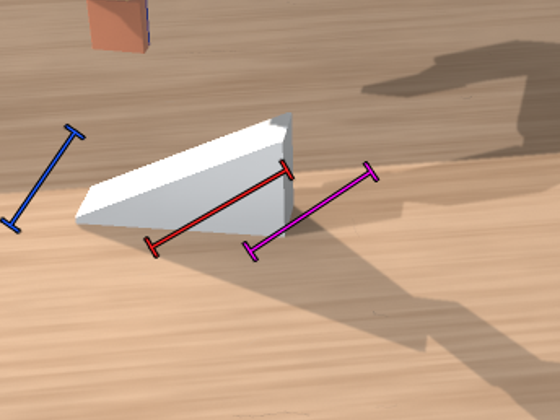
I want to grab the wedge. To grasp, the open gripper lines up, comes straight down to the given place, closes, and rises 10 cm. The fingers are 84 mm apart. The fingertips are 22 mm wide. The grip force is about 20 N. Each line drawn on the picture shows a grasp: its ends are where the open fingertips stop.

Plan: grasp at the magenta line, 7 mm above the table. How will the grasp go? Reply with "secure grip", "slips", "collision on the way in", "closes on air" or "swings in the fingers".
slips
